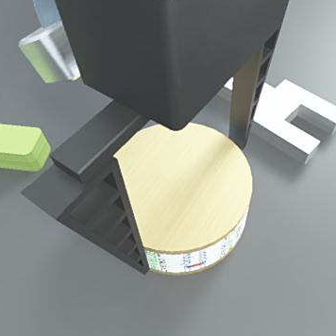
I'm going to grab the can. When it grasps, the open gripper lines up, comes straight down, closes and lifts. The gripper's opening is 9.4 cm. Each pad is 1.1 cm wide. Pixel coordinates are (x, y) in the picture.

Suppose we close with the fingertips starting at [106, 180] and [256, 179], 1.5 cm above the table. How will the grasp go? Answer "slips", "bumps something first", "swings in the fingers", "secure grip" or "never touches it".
secure grip
